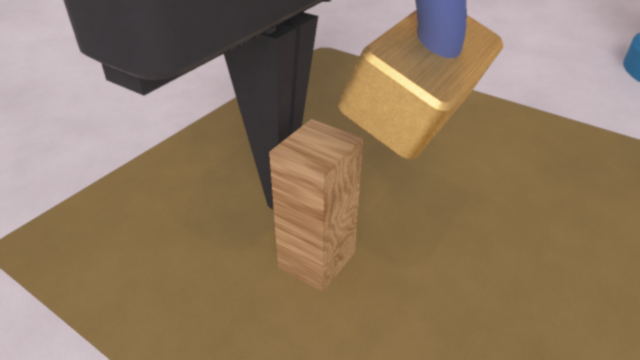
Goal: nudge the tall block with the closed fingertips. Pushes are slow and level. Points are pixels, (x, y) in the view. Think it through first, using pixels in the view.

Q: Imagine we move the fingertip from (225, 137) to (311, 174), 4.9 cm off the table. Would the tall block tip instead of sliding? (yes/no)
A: Center of mass: (317, 208)
The push is 4.9 cm up, and the edge of the base is 1.2 cm past the center of mass.
Tipping takes table friction over about 0.2, and most tables have more.
Answer: yes
